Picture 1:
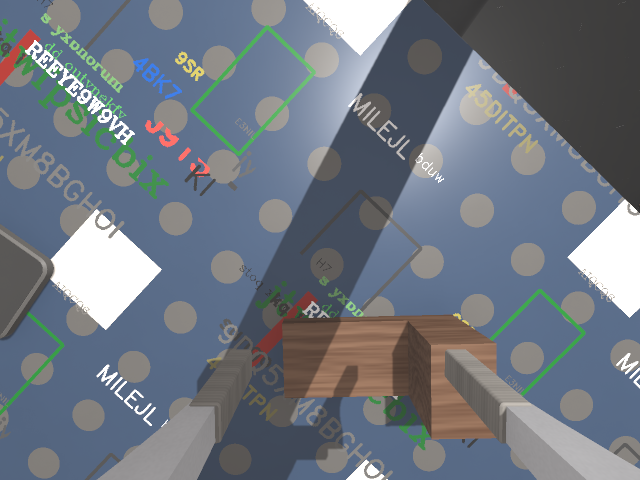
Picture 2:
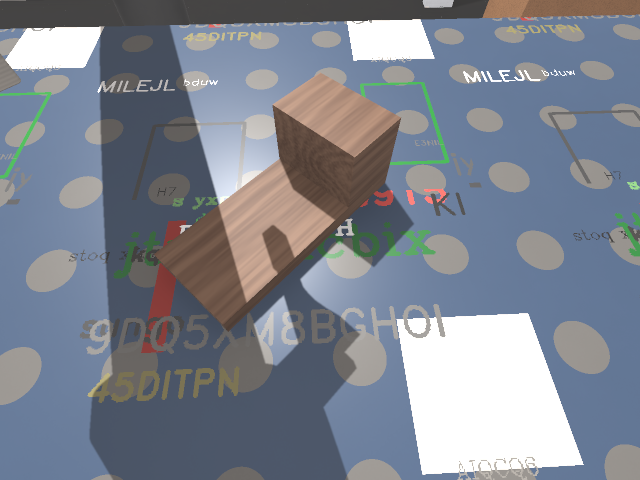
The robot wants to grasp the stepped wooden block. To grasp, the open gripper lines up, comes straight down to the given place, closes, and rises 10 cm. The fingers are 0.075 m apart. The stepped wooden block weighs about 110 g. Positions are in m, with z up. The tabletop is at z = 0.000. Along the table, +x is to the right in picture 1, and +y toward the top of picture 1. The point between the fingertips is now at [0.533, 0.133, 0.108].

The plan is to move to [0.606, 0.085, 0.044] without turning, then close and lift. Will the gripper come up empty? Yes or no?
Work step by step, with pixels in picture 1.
Open fingertips: [392, 385] and [509, 385]
Their height above the table: 0.044 m
Way in: clear.
The fingers overlap it by 0.010 m from their tips.
Width at the pads: 0.039 m
Once gripped, the pads press on it head-on.
Weight: about 110 g
Center of mass: [406, 363], 0.023 m horizontally from the middle of where it's gripped
The pads can hold that.
Answer: No

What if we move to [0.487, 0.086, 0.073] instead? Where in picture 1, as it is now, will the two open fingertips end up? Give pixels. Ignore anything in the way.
[186, 415] and [326, 415]

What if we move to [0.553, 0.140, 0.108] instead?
[302, 346] and [496, 346]
